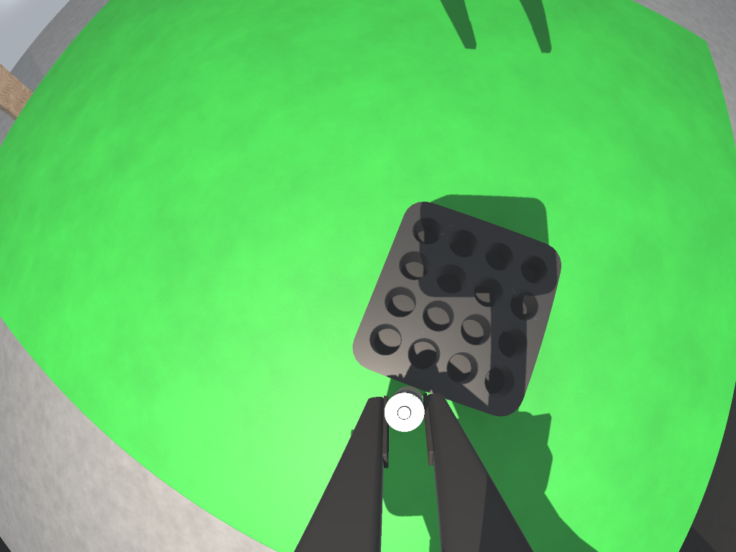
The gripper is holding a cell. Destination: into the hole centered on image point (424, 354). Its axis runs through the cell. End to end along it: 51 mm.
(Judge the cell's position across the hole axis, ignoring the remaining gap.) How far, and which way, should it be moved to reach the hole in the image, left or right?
8 mm right

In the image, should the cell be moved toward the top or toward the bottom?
Top

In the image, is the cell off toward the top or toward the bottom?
Bottom

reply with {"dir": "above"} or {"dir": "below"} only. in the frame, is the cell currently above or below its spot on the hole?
{"dir": "below"}
